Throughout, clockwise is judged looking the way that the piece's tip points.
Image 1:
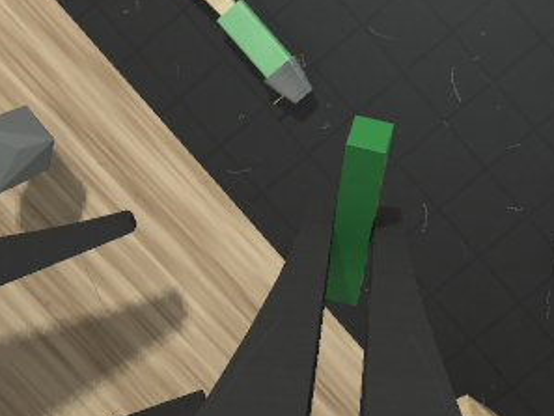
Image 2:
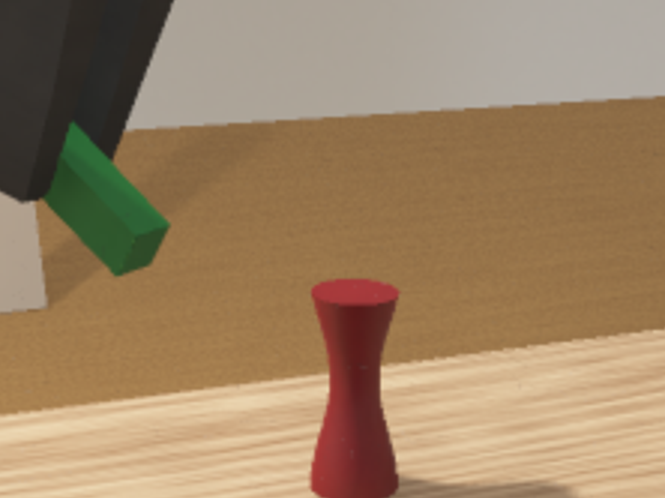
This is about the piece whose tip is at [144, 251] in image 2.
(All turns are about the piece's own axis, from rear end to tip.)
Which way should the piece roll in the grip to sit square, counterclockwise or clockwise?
Counterclockwise
